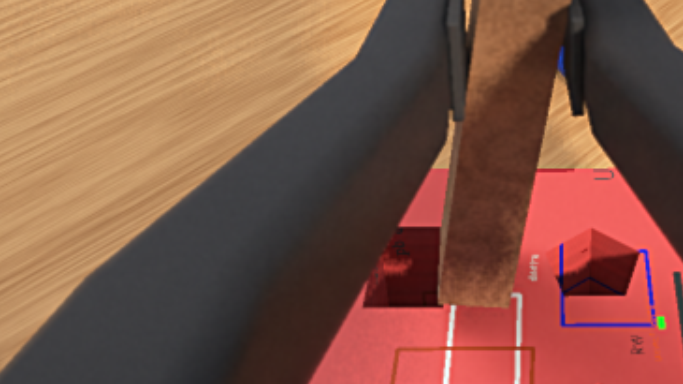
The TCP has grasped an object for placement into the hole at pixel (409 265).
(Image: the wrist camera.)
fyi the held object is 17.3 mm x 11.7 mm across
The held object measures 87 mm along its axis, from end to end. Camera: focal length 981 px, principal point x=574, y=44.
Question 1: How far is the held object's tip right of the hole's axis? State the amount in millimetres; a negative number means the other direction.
11
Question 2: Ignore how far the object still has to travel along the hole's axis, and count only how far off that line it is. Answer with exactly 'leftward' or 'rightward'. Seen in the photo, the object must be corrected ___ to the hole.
leftward
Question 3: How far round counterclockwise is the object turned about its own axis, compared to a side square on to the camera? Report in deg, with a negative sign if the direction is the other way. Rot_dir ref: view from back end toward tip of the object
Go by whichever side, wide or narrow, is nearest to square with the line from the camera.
7
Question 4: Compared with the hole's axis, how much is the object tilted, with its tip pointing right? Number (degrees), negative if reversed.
-9
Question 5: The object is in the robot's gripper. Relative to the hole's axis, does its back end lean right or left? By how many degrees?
right, 9 degrees
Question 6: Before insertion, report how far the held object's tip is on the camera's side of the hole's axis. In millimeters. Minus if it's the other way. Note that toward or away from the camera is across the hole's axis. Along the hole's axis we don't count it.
6
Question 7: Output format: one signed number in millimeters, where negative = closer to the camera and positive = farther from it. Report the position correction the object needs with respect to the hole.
6
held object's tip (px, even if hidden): x=473, y=269
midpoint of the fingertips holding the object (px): x=513, y=19
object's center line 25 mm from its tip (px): x=491, y=160
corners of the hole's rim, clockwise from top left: x=378, y=226, x=452, y=226, x=443, y=307, x=362, y=308
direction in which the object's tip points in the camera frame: [-0.17, 0.81, 0.56]
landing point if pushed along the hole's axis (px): x=474, y=284
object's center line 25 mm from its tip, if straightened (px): x=466, y=159
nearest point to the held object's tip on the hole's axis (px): x=407, y=250
